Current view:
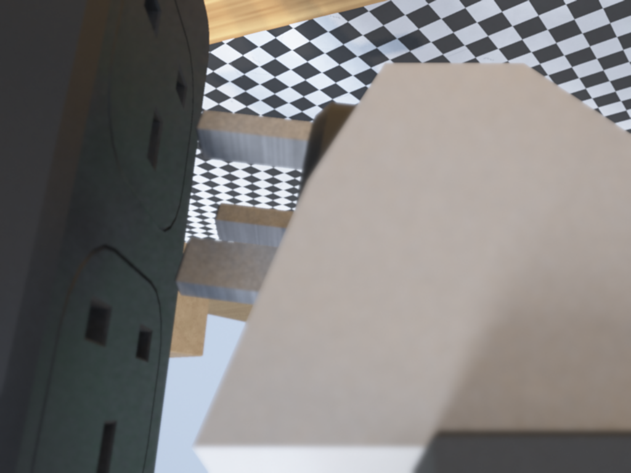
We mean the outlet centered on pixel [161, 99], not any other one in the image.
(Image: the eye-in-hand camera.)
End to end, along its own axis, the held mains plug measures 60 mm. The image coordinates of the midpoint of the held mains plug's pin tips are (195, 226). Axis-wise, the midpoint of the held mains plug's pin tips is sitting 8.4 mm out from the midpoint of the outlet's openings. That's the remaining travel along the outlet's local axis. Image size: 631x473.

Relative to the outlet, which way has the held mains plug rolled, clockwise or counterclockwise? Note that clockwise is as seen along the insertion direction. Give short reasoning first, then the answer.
Across its tip, its midline runs from (175, 288) to (213, 173)
Matched to the outlet, that would run from (180, 296) to (209, 161)
So it's rolled about 18° clockwise
=> Clockwise
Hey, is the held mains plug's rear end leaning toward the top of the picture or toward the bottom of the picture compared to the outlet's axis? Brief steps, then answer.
Tip at (195, 226)
10 mm back along its center line: (257, 233)
If it were straight, that would be at (258, 229)
The difference has a component of 3.4 px toward the bottom of the picture
At about 6.24 px/mm, that's 3.4 / 6.24 = 0.5 mm
Its rear end leans asin(0.5 / 10) = 3° that way, so its tip points toward the top of the picture
=> Down
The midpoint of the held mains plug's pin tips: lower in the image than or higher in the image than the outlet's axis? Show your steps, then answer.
Tip at (195, 226), outlet at (161, 99)
Gap along the axis ≈ 8.4 mm
Pushed straight in, it lands at (143, 223)
Its miss has a component of 124.6 px toward the bottom of the picture
Scale that way ≈ 6.11 px/mm
Offset = 124.6 / 6.11 = 20.4 mm
=> Lower
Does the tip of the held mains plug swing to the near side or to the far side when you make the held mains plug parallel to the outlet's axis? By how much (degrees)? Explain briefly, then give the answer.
If it were straight, the held mains plug would be seen about 78° from end-on
It's seen about 74° from end-on
Its rear end leans 78 - 74 = 4° to the near side, so its tip points to the far side
=> Near side, 4 deg
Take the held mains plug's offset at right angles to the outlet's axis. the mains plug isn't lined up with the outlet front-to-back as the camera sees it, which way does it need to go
back, away from the camera
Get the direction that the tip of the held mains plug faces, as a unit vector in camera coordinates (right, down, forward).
[-0.99, -0.12, 0.05]
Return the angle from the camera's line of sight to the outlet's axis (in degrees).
75 deg
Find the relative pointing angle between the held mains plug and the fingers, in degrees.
83 deg
